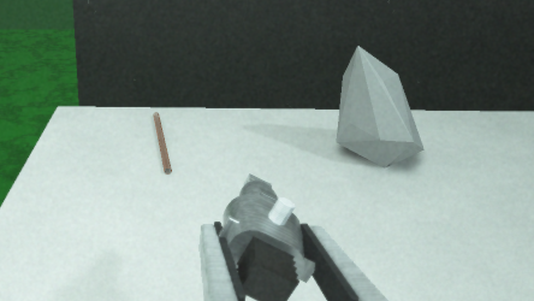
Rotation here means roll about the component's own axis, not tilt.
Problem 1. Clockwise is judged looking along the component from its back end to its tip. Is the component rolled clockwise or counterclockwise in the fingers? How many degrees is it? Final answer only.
Clockwise, 23 degrees
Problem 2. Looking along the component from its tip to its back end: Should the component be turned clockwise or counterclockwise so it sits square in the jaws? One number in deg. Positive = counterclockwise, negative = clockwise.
-23
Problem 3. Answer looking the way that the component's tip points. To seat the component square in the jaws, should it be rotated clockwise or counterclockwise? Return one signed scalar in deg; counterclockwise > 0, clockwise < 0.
23
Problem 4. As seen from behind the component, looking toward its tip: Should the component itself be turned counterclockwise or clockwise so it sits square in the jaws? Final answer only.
Counterclockwise
